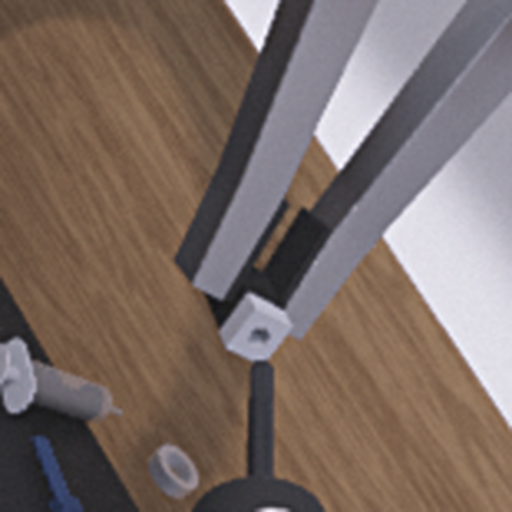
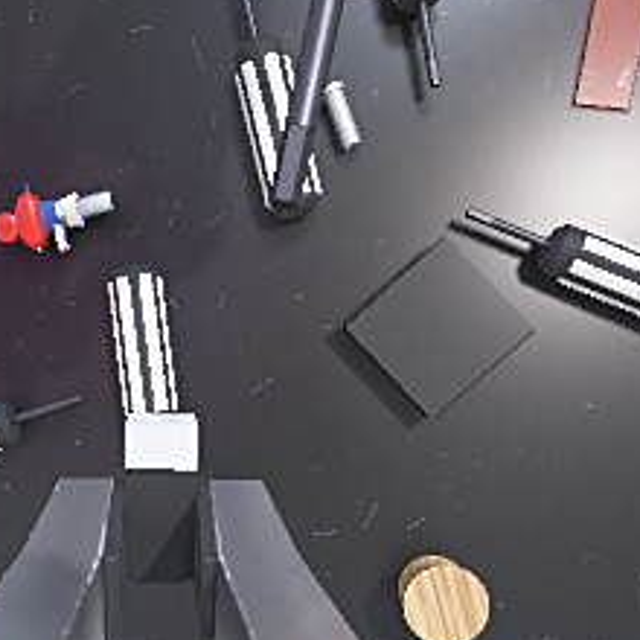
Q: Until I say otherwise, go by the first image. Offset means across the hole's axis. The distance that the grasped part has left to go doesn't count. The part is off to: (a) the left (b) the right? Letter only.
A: a

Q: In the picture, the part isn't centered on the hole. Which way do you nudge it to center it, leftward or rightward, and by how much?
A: Rightward, 2 mm

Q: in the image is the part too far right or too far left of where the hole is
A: too far left

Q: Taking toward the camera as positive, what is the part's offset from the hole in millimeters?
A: 17 mm

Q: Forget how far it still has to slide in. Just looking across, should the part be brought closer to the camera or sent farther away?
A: farther away

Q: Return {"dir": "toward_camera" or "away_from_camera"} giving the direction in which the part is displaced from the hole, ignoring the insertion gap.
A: {"dir": "toward_camera"}

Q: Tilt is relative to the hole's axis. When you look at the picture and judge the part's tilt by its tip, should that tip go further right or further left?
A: The tip should go further left.
